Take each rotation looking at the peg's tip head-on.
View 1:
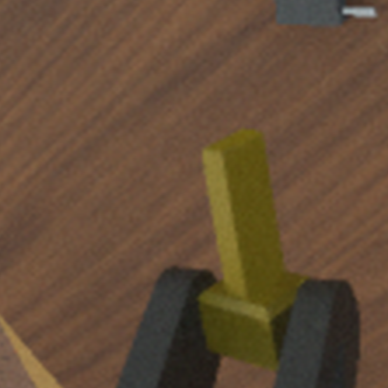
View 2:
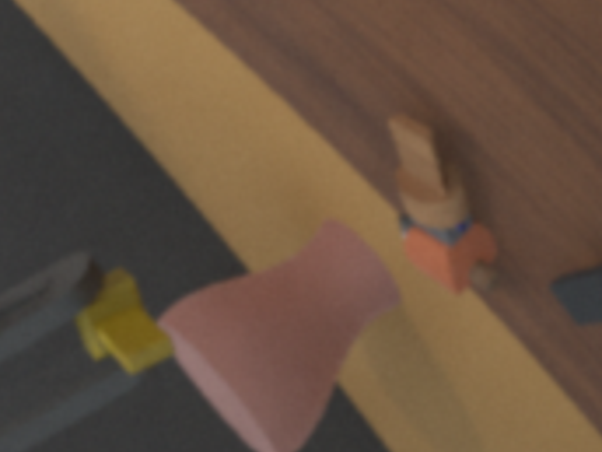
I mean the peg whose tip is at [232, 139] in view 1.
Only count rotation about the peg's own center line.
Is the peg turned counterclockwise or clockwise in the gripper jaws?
clockwise
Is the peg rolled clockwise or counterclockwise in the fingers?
clockwise
